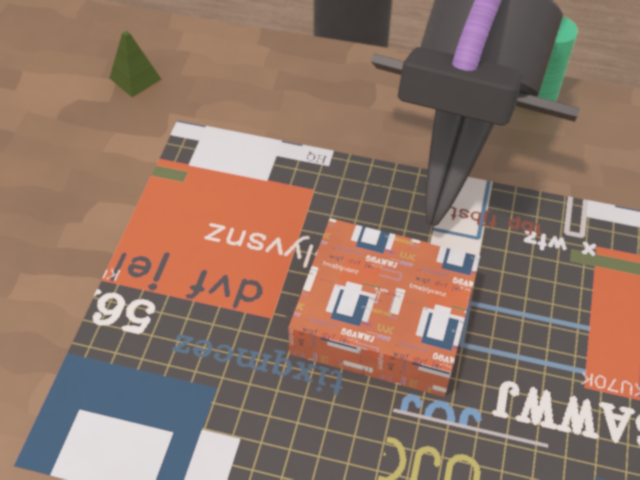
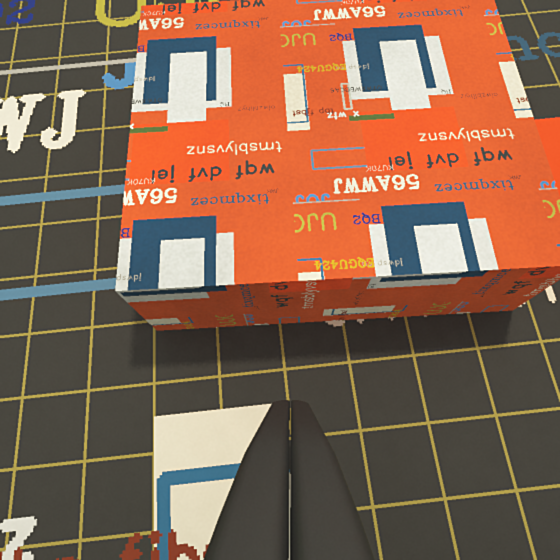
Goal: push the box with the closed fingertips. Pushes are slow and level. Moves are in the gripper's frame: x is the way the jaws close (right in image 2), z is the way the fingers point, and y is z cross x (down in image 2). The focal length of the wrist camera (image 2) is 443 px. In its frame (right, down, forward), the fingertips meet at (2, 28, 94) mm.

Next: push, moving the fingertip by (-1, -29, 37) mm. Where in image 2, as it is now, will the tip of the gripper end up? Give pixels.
(287, 214)

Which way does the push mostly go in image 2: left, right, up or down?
up

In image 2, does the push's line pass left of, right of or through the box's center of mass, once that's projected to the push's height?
Left of it

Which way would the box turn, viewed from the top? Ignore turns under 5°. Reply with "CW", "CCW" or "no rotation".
CW

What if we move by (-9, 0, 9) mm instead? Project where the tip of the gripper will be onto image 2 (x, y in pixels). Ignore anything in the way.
(252, 379)
